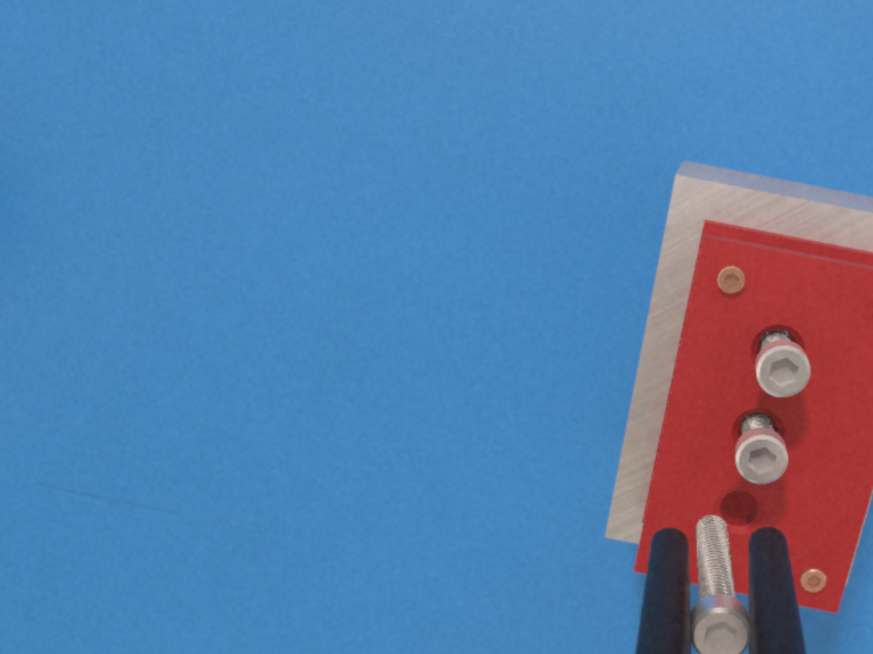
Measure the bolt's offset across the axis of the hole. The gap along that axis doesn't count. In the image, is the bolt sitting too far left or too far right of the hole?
Left

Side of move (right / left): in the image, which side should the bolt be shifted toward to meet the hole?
Right

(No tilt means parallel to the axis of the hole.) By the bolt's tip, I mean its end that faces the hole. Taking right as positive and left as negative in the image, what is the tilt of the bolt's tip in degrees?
-1.9°

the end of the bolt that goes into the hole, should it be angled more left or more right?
right
